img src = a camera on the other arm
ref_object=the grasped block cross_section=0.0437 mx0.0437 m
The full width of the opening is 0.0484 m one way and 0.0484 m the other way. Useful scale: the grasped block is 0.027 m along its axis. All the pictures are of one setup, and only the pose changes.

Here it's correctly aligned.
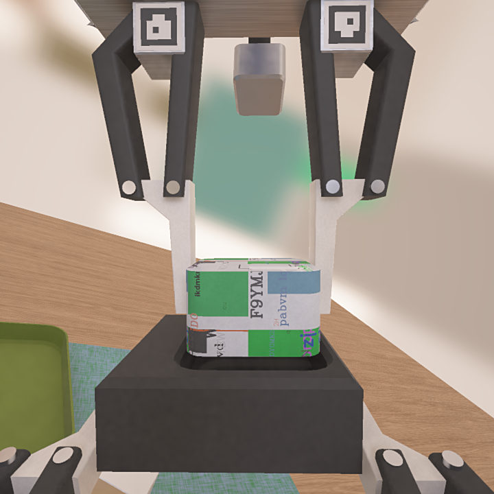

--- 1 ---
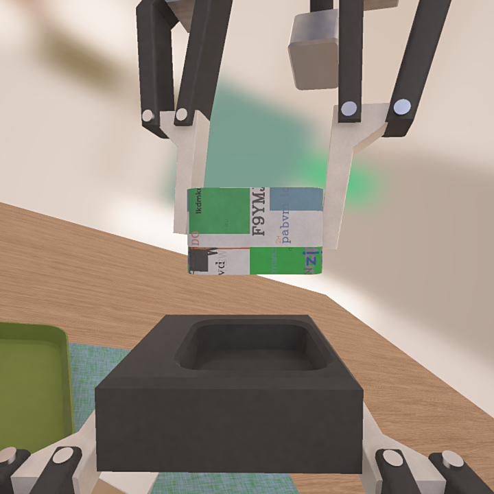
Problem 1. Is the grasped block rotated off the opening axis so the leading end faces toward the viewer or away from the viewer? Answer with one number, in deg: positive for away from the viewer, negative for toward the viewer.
0
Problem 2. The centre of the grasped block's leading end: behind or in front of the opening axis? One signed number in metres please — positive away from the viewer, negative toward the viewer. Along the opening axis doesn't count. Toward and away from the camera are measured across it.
0.000
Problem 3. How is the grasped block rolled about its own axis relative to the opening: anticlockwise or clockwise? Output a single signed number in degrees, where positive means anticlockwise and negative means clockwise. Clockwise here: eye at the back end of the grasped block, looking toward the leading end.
0

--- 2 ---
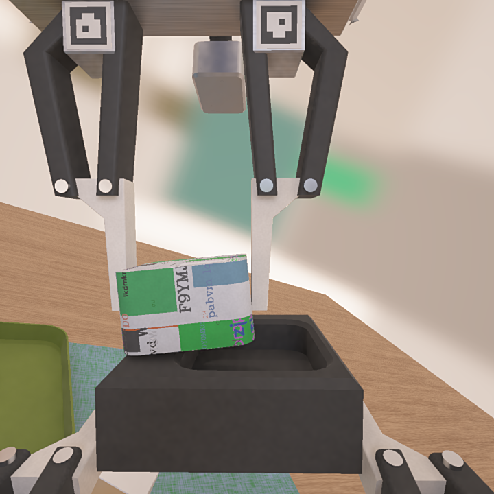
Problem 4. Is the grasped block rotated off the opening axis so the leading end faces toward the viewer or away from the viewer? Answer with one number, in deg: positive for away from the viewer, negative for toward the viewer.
-2
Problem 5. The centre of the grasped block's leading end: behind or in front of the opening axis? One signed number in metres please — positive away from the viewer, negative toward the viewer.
0.003
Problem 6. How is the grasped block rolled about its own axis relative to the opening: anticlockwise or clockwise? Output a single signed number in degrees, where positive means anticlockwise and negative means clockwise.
1

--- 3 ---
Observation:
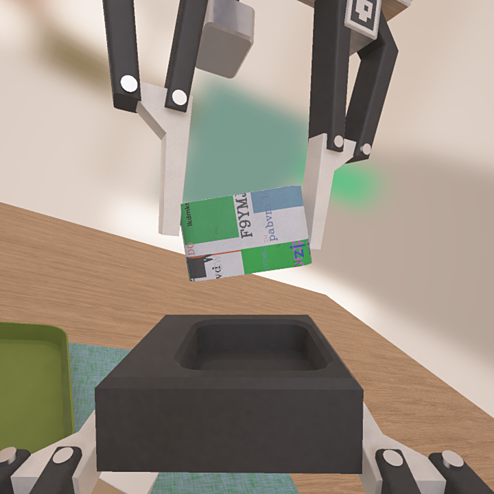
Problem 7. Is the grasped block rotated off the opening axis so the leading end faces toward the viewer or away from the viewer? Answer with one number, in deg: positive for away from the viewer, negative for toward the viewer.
0
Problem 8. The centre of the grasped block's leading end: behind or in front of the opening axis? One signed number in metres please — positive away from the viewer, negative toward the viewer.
0.008
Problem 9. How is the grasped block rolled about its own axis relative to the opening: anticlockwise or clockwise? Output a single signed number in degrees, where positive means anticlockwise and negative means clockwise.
-2

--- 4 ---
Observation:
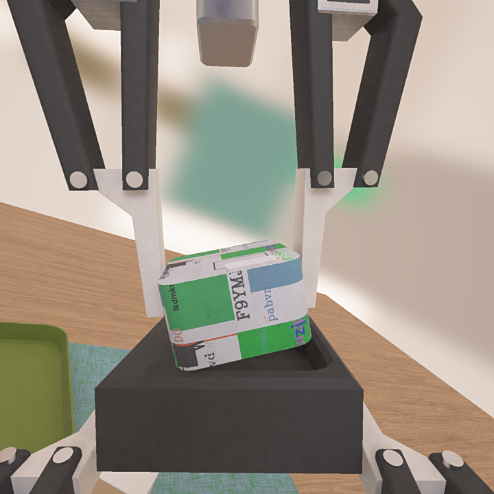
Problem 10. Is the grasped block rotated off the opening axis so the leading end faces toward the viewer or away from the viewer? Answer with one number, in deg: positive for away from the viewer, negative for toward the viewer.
7
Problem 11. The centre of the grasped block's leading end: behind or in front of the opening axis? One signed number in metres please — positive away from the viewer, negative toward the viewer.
-0.004
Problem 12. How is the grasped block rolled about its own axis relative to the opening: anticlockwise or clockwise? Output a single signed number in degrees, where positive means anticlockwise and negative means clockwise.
8
